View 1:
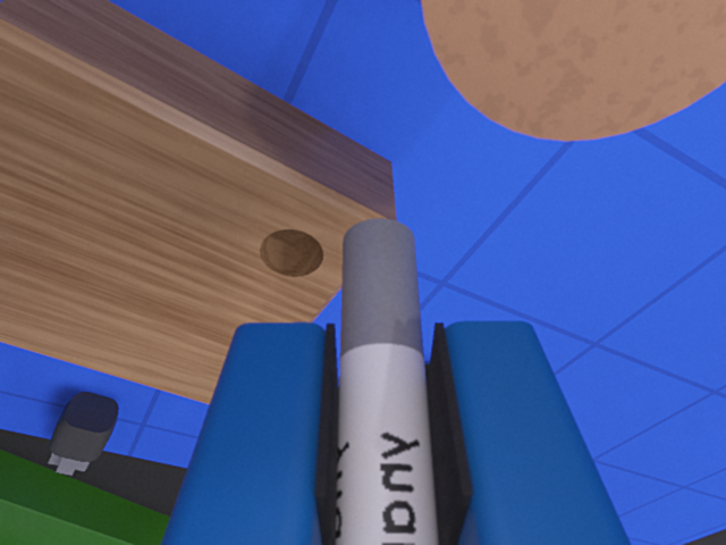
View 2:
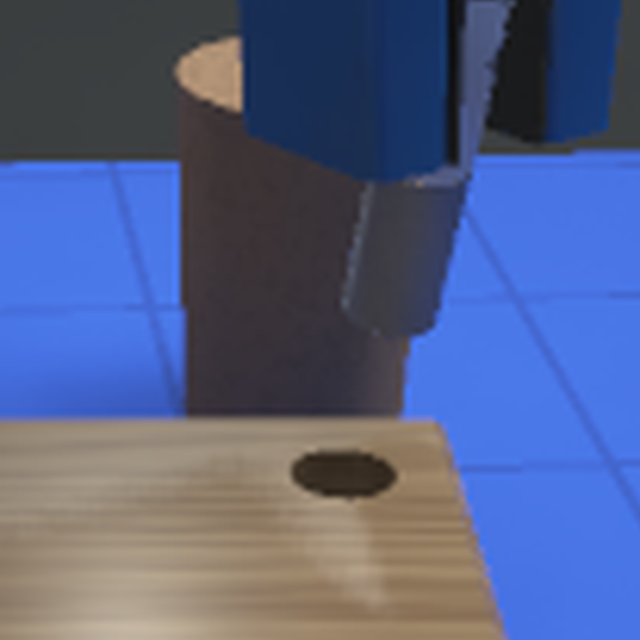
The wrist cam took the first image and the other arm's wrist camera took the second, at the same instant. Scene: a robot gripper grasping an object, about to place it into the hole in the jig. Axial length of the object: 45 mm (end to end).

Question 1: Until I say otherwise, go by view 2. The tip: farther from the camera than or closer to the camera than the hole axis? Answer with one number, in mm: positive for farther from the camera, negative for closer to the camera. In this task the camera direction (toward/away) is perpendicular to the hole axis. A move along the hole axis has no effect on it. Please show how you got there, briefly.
View 2: tip at (389, 313), hole at (343, 473)
View 1: tip at (378, 239), hole at (291, 254)
Let g be the gap along the axis, d the offset away from view 2's camera, and s the offset to the right in view 2
s ≈ 3.8 mm
In view 2 it looks 17.7 mm out along the axis: 0.89 g + 0.45 d = 17.7
In view 1 it looks -4.0 mm out along the axis: 0.67 g - 0.66 d + 0.35 s = -4.0
Solving: g = 10.4 mm, d = 18.7 mm
Answer: 18.7
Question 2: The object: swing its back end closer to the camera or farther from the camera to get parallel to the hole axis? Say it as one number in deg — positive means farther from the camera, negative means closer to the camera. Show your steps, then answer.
Tip at (389, 313)
10 mm back along its center line: (406, 235)
If it were straight, that would be at (394, 227)
The difference has a component of 5.7 px closer to the camera
At about 3.49 px/mm, that's 5.7 / 3.49 = 1.6 mm
Its back end leans asin(1.6 / 10) = 9° that way, so its tip points farther from the camera
Answer: 9
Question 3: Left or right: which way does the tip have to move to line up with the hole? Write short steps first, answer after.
Tip at (389, 313), hole at (343, 473)
Gap along the axis ≈ 10.3 mm
Pushed straight in, it lands at (383, 399)
Its miss has a component of 35.7 px right
Scale that way ≈ 9.29 px/mm
Offset = 35.7 / 9.29 = 3.8 mm
Answer: left
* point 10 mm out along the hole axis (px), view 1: (285, 294)
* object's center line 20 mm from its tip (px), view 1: (382, 367)
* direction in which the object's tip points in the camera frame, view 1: [0.00, -0.82, 0.57]
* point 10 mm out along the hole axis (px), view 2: (348, 387)
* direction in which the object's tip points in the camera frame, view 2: [-0.17, 0.77, 0.62]
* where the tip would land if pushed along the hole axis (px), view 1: (377, 198)
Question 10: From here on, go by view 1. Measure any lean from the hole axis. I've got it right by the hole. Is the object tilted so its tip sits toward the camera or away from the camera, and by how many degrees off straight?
Tip toward the camera, 12°
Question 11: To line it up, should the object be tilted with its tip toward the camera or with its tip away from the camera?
Tilt it 12° with its tip away from the camera.
